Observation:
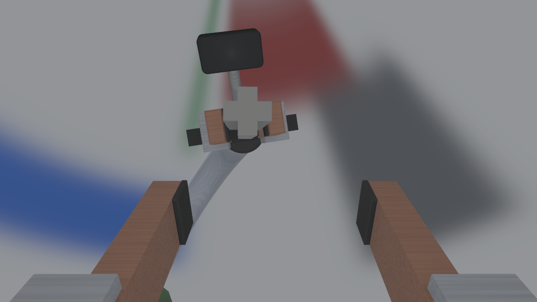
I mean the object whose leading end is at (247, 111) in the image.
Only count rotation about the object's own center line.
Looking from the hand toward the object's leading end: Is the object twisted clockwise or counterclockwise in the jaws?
Counterclockwise

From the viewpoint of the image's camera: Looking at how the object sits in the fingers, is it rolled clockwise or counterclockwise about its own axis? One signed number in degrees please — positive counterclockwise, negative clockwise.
-9

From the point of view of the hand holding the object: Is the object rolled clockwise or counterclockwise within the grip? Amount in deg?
Counterclockwise, 9°

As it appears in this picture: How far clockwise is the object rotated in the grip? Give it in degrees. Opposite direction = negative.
9

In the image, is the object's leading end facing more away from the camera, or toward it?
Toward
